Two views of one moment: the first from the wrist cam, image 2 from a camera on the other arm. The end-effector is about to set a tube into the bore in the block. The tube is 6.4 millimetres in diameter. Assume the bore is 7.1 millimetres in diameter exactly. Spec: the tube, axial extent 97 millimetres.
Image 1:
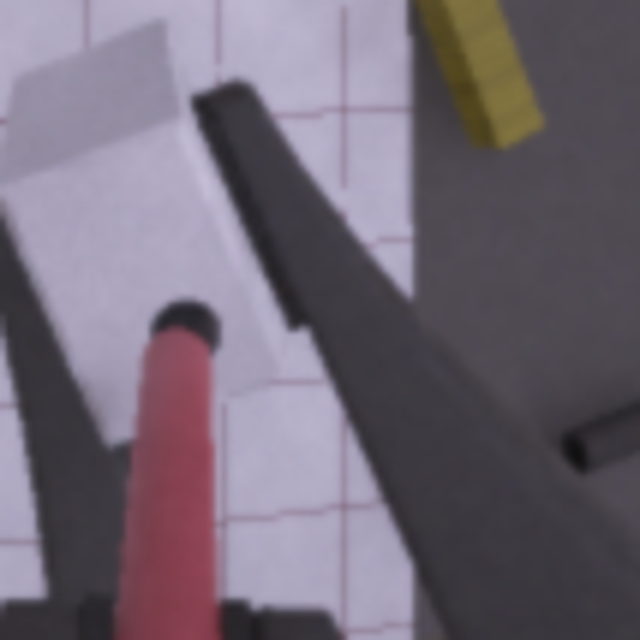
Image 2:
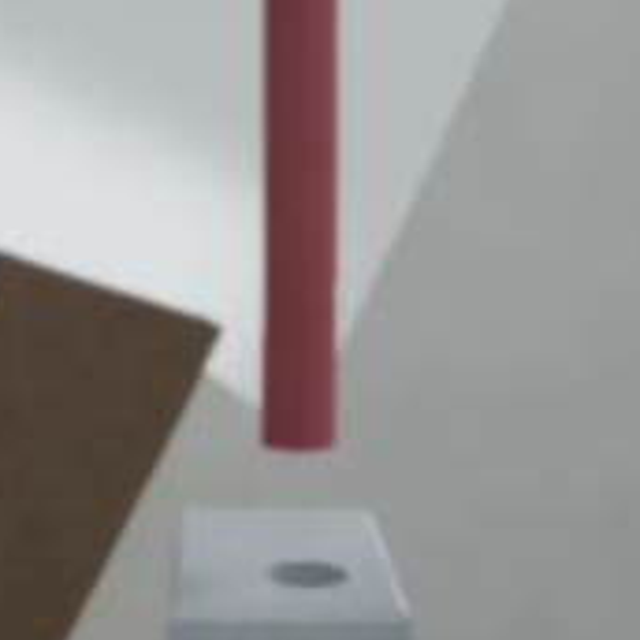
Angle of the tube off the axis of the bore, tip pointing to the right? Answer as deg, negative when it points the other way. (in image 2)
+1

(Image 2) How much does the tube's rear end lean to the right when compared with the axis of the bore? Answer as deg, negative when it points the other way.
-1

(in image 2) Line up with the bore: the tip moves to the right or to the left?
Right

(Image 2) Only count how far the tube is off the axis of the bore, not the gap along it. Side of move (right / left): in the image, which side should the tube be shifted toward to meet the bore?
Right

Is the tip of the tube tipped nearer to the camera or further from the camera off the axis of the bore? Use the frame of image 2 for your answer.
Nearer

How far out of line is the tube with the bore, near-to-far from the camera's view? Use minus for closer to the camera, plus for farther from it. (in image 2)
+1.0 mm

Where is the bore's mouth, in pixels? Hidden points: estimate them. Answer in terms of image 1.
(186, 333)

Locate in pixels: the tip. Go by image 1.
(176, 362)

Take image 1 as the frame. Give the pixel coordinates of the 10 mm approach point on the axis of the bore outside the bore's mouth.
(190, 363)

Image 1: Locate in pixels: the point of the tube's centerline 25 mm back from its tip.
(173, 437)

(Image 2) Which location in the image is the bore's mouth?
(306, 574)

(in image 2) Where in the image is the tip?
(298, 444)

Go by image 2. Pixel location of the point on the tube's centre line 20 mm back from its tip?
(300, 211)

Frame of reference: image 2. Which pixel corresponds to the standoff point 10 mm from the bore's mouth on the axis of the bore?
(310, 464)

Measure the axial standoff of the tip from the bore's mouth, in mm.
11.4 mm

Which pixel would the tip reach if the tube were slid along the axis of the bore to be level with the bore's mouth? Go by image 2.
(293, 570)

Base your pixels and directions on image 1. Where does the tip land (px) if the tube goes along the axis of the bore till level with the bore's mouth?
(171, 327)

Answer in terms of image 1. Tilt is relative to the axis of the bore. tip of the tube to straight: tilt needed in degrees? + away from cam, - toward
-3°
